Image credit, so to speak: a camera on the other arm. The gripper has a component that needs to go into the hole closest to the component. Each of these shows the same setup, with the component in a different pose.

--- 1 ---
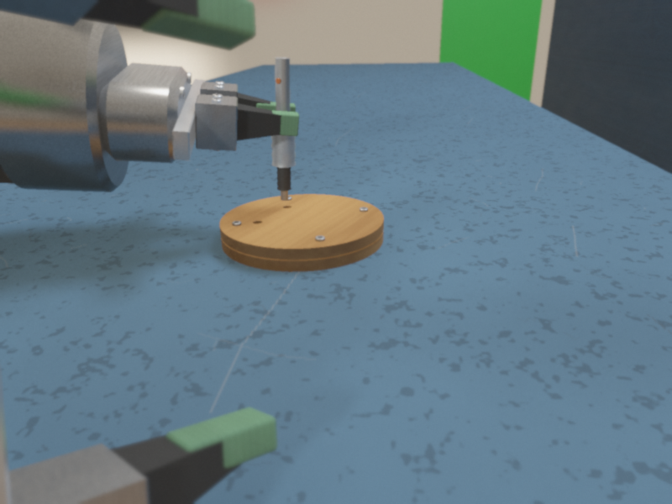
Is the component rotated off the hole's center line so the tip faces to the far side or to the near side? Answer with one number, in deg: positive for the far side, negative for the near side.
+1.3
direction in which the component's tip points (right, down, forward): [-0.03, 0.91, 0.41]

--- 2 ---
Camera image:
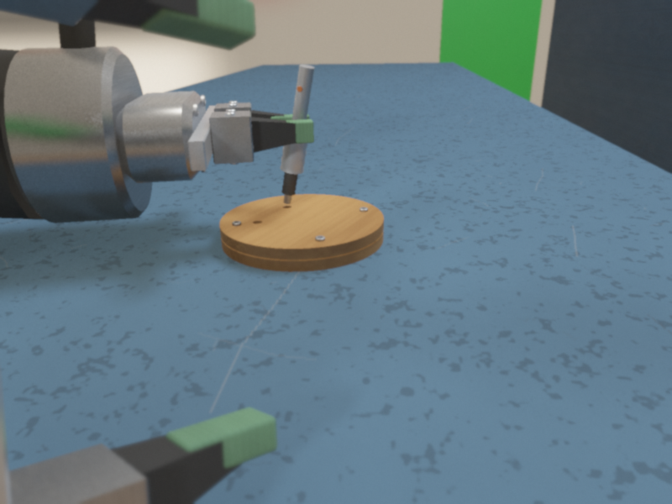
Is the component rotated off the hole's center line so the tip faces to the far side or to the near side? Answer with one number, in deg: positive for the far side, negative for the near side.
+7.4
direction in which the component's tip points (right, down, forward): [-0.18, 0.86, 0.48]

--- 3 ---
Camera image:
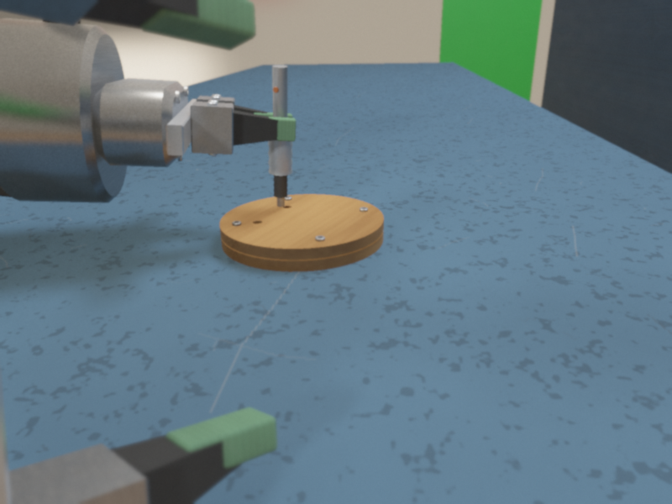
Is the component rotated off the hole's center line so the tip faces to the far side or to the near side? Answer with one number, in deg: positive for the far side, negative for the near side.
+5.7
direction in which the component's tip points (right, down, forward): [-0.05, 0.88, 0.47]

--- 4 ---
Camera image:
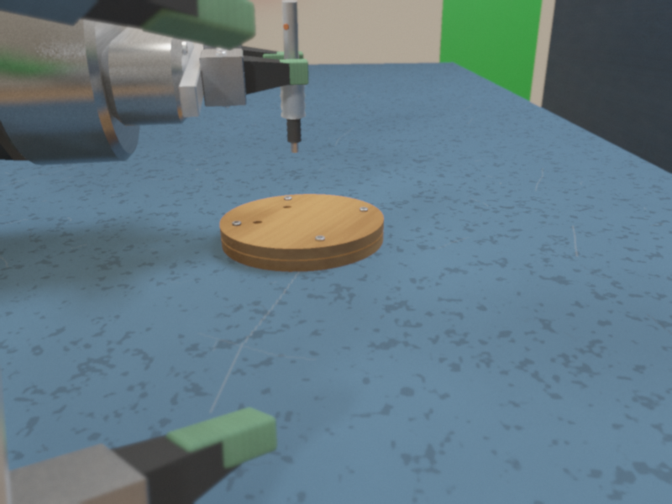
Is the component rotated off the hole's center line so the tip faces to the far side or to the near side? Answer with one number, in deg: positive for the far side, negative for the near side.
+8.4
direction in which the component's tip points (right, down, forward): [-0.01, 0.86, 0.52]

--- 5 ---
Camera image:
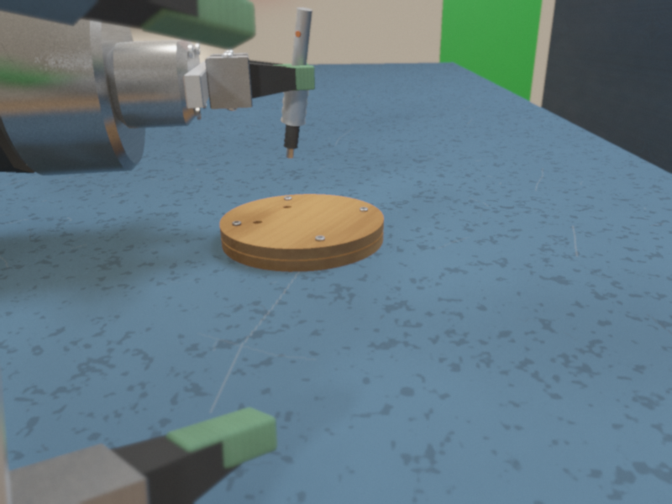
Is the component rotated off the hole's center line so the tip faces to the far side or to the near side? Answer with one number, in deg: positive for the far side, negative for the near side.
+10.6
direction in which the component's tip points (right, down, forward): [-0.14, 0.83, 0.53]

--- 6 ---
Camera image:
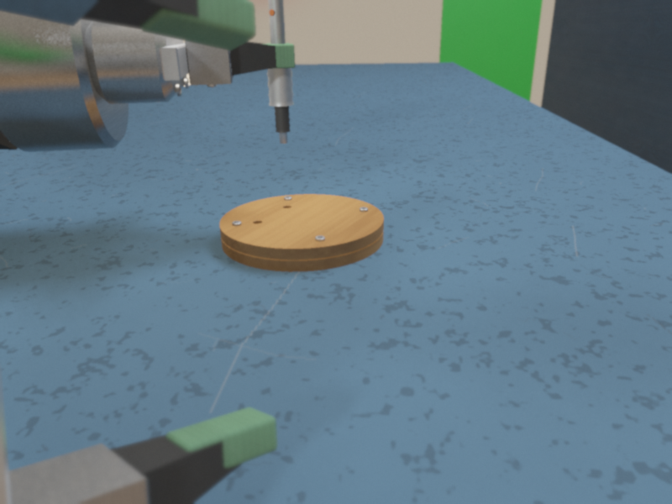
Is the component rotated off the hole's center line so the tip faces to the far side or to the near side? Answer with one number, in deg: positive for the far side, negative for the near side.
0.0
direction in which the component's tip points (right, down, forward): [0.02, 0.92, 0.39]

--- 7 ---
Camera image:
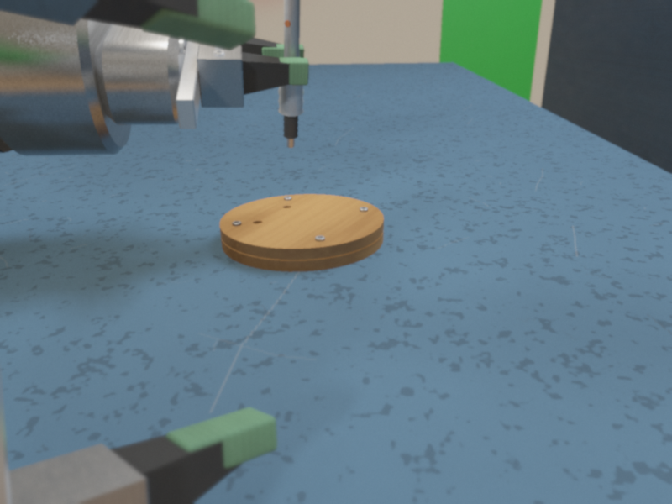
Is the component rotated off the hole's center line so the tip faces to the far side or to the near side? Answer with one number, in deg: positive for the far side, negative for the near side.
+16.3
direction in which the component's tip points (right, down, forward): [-0.06, 0.78, 0.63]

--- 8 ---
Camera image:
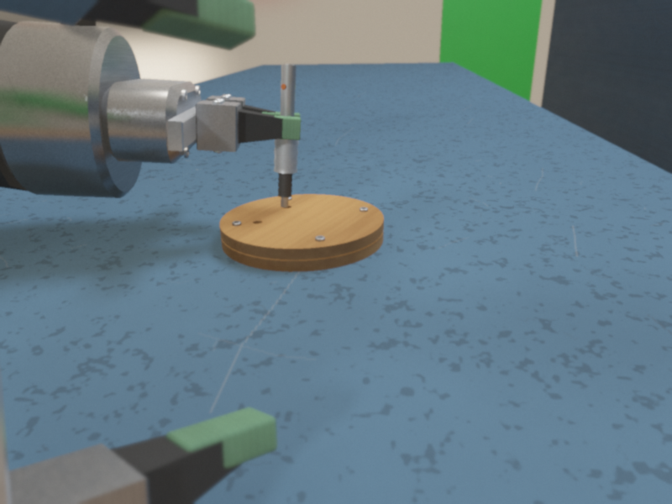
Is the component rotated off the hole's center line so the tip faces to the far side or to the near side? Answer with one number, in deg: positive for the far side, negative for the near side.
-2.3
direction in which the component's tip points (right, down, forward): [-0.06, 0.94, 0.34]
